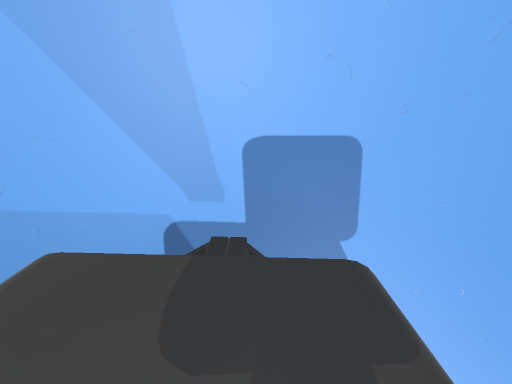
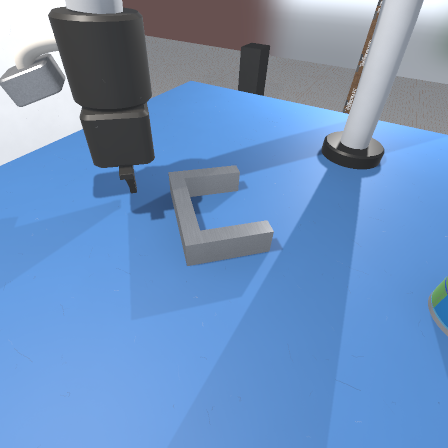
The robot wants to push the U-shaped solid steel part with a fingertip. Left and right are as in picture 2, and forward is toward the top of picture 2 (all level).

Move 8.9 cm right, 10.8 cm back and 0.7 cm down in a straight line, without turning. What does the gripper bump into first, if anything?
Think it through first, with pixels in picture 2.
Path of the gripper's tip: [133, 189] to [203, 265]
Height above the table: 1.1 cm to 0.4 cm
After 9.6 cm, a finger hits the U-shaped solid steel part at [183, 234].
Answer: The U-shaped solid steel part
